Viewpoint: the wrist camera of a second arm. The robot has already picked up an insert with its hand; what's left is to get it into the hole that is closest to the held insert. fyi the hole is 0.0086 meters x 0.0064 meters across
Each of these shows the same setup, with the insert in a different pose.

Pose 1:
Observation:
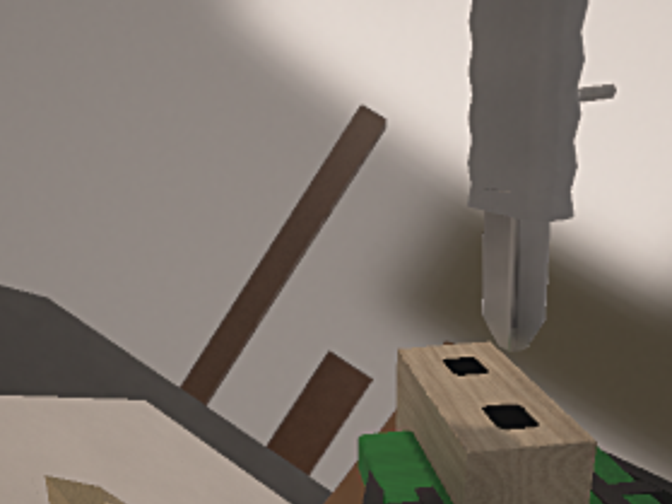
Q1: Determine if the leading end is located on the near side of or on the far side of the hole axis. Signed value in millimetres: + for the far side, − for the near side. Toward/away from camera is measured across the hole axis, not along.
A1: -3.4
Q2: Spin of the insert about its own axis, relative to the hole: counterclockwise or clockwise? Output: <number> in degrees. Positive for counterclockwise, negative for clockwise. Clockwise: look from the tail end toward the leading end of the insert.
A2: 12
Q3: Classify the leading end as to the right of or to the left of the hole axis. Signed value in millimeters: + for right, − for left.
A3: -0.5
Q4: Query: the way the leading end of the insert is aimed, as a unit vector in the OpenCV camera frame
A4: [0.10, 0.91, 0.40]

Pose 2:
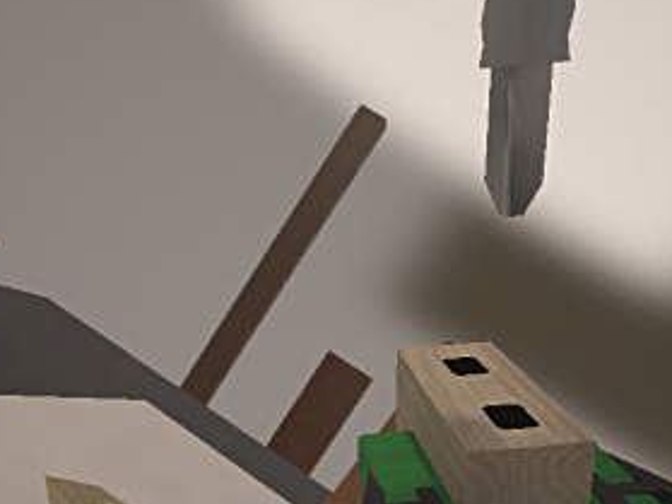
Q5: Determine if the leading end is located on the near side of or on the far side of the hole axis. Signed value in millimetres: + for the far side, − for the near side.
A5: 3.3
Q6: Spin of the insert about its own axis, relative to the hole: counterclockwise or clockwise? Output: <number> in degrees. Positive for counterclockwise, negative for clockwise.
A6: 2
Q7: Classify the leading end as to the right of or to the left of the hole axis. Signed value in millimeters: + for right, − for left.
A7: -2.0
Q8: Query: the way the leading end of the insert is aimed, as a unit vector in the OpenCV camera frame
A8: [0.06, 0.92, 0.39]
